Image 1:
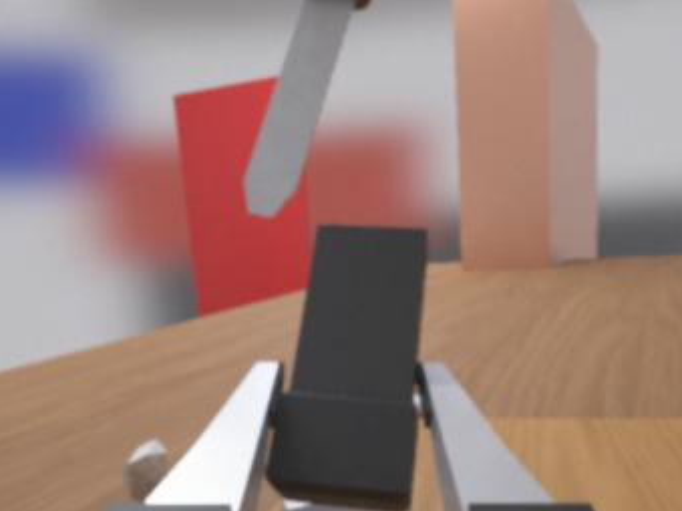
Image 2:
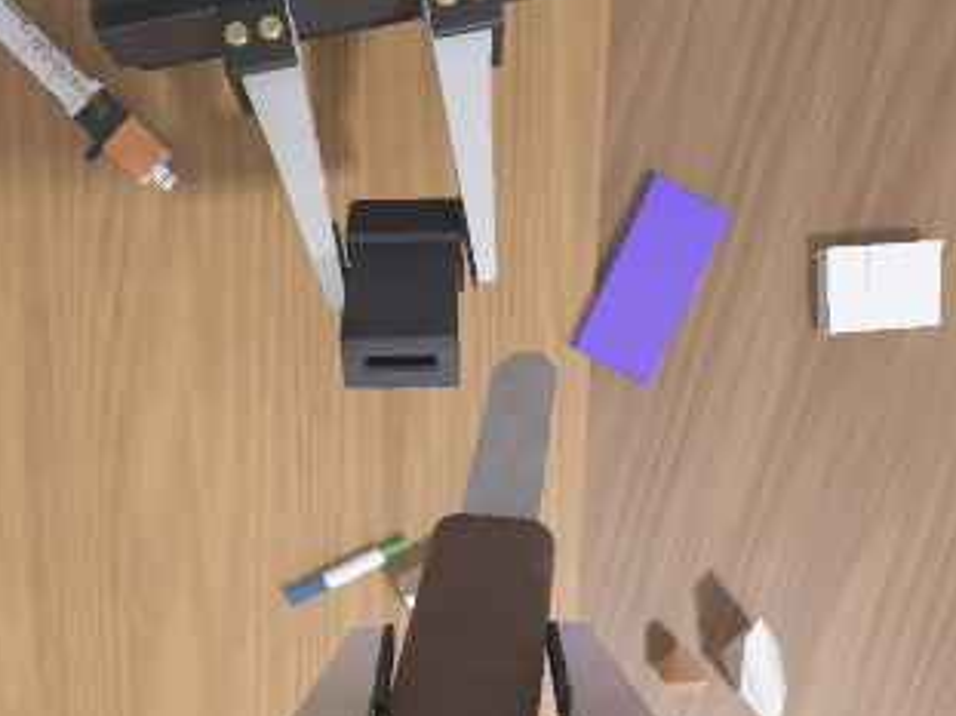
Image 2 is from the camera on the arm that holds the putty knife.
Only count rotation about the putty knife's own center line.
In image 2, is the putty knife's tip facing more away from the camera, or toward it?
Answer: Away
